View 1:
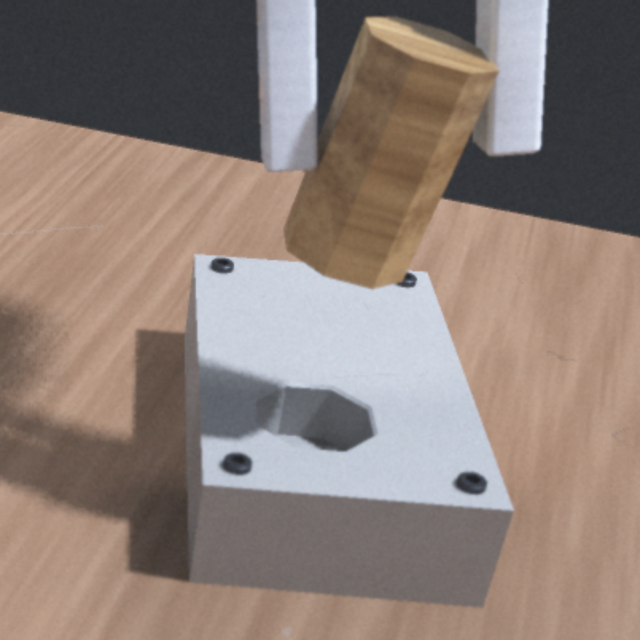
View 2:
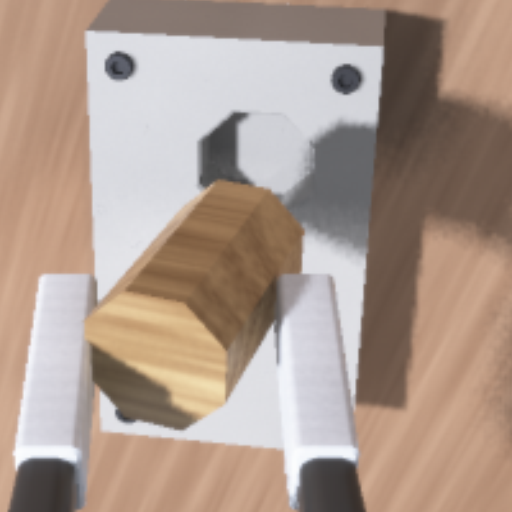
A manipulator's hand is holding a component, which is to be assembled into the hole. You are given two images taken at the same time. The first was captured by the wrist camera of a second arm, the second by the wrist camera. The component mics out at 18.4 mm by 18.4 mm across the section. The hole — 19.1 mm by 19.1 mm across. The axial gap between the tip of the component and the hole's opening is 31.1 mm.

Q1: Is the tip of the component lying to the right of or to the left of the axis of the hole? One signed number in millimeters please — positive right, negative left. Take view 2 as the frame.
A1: 0.6
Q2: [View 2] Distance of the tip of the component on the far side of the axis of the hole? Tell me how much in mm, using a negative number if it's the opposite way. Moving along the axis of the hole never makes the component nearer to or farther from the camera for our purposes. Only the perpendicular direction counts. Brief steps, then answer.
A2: View 2: tip at (241, 242), hole at (256, 168)
View 1: tip at (341, 254), hole at (314, 415)
Let g be the gap along the axis, d the offset away from view 2's camera, and s the offset to the right in view 2
s ≈ 0.6 mm
In view 2 it looks 10.8 mm out along the axis: 0.42 g + 0.91 d = 10.8
In view 1 it looks 24.9 mm out along the axis: 0.85 g + 0.53 d = 24.9
Solving: g = 30.7 mm, d = -2.3 mm
Final answer: -2.3
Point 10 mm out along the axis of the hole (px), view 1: (324, 364)
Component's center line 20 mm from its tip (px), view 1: (393, 134)
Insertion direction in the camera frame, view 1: [-0.05, 0.82, 0.56]
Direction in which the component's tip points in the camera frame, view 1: [-0.24, 0.79, 0.57]
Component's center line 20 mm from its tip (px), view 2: (192, 308)
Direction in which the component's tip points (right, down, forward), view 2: [0.35, -0.43, 0.83]
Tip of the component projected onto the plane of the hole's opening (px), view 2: (263, 155)
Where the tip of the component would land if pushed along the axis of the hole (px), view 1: (309, 423)
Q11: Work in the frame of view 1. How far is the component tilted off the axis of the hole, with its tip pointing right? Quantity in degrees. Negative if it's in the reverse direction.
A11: -11
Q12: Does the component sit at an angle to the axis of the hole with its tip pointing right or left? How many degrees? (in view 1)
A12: 11 degrees left
